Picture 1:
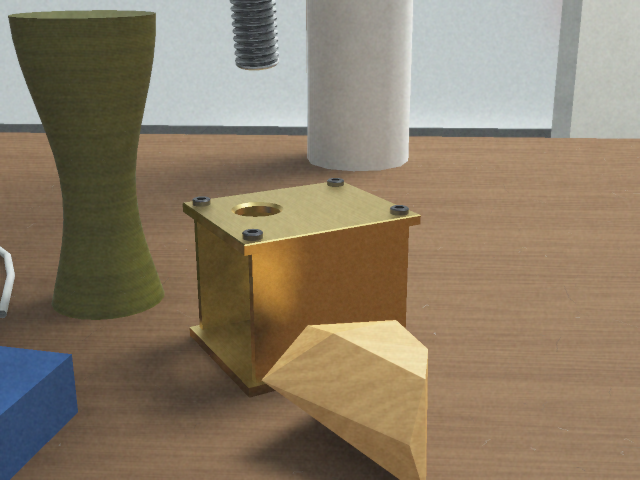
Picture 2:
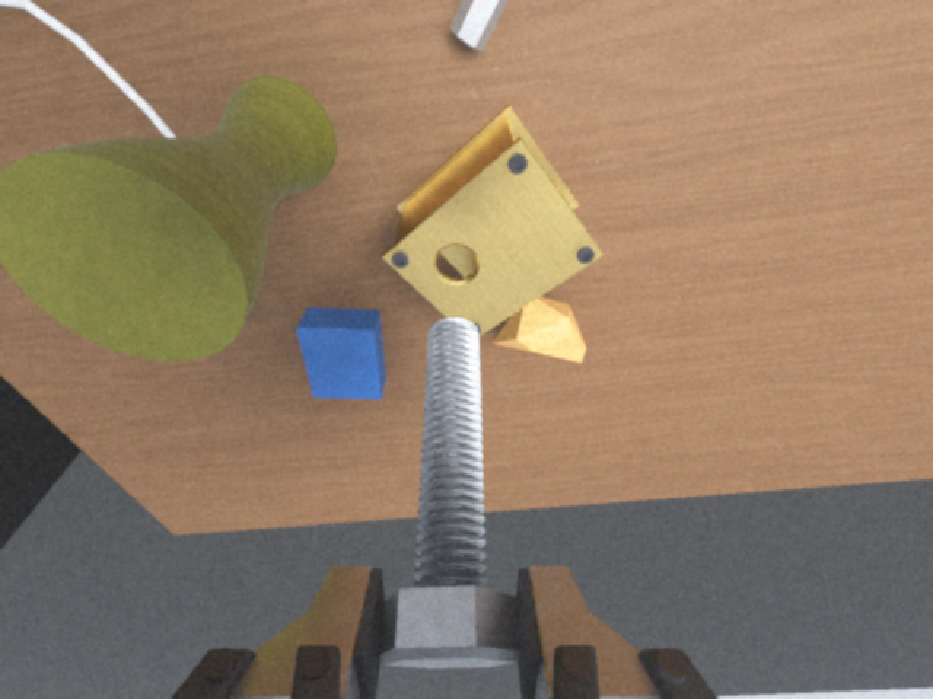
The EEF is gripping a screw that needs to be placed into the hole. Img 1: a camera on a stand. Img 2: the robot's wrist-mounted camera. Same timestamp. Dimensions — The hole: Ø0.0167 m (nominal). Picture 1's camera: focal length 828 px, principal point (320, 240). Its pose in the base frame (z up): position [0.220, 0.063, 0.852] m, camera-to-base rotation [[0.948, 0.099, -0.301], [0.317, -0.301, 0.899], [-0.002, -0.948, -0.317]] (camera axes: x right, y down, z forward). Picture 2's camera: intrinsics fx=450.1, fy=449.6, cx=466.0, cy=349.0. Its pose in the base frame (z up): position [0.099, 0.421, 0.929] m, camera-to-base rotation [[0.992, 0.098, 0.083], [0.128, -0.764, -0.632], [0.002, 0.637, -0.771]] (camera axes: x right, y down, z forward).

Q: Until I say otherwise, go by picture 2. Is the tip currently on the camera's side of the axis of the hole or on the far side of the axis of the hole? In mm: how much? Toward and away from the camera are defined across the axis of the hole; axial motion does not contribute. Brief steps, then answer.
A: Picture 2: tip at (453, 333), hole at (456, 265)
Picture 1: tip at (257, 63), hole at (257, 209)
Let g be the gap along the axis, d the offset away from picture 2's camera, and s the offset to the right in picture 2
s ≈ -0.1 mm
In picture 2 it looks 20.8 mm out along the axis: 0.48 g + 0.87 d = 20.8
In picture 1 it looks 51.0 mm out along the axis: 0.96 g - 0.27 d - 0.09 s = 51.0
Solving: g = 51.8 mm, d = -4.7 mm
Answer: 4.7 mm to the camera's side
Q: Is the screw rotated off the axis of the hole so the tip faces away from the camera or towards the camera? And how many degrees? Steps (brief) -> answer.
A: If it were straight, the screw would be seen about 38° from end-on
It's seen about 49° from end-on
Its back end leans 49 - 38 = 11° away from the camera, so its tip points towards the camera
Answer: 11 degrees towards
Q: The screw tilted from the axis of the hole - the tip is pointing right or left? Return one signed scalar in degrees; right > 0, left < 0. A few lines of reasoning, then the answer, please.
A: Tip at (453, 333)
50 mm back along its center line: (451, 491)
If it were straight, that would be at (449, 469)
The difference has a component of 3.1 px right
At about 4.31 px/mm, that's 3.1 / 4.31 = 0.7 mm
Its back end leans asin(0.7 / 50) = 1° that way, so its tip points left
Answer: -1
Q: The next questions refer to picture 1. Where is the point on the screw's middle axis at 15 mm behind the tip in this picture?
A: (254, 21)
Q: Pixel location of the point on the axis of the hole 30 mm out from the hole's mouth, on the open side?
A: (255, 127)
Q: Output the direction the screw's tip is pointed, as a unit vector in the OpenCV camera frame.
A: [0.04, 0.86, 0.50]
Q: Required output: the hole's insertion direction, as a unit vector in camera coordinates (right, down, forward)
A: [0.00, 0.95, 0.32]
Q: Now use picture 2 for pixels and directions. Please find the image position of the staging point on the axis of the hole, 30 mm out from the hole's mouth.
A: (455, 306)
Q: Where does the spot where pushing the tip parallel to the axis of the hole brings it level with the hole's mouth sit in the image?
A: (456, 254)
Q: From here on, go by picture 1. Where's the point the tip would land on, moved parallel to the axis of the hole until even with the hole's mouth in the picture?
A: (261, 205)
